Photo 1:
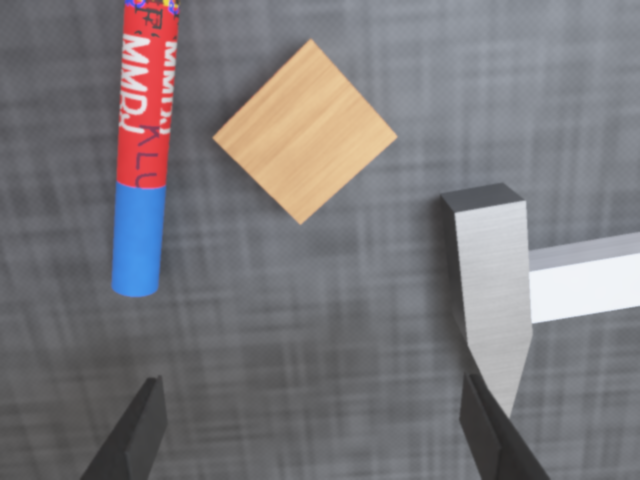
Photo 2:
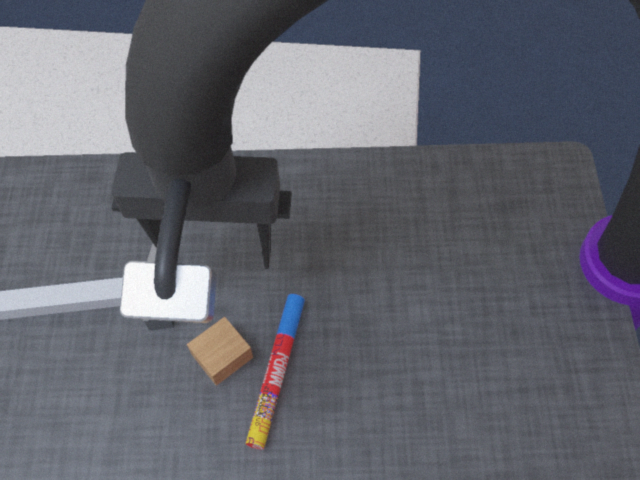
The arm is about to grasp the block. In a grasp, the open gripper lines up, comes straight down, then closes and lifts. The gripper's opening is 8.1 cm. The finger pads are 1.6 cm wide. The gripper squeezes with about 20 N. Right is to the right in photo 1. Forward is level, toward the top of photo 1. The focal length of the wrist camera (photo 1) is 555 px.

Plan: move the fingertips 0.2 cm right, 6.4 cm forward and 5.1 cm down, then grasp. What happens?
It's held firmly, and lifts cleanly.

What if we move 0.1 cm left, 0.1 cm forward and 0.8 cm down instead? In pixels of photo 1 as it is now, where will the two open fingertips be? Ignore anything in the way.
(166, 379) and (449, 376)

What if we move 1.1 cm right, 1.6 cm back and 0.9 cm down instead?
(213, 425) and (484, 422)

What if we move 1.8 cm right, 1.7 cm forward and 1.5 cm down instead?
(234, 316) and (514, 314)

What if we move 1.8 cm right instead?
(233, 398) and (528, 395)

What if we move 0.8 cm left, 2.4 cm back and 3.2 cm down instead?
(170, 400) and (407, 397)

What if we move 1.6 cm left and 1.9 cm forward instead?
(94, 340) and (405, 337)

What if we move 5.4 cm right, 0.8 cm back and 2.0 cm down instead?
(356, 378) and (612, 376)
